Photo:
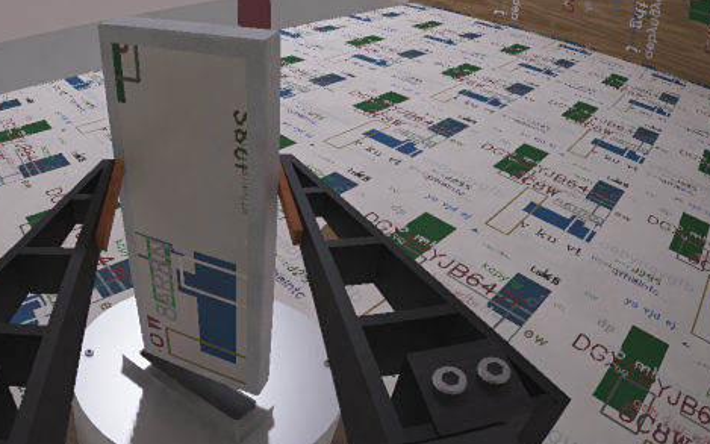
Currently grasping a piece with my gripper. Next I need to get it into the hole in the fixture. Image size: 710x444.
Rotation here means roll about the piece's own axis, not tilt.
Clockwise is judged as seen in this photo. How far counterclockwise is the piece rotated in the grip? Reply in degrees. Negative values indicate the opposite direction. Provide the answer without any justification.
-31

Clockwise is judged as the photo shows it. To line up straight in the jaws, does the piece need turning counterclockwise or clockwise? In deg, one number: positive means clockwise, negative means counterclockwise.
-31

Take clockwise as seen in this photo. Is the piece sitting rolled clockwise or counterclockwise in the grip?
Clockwise
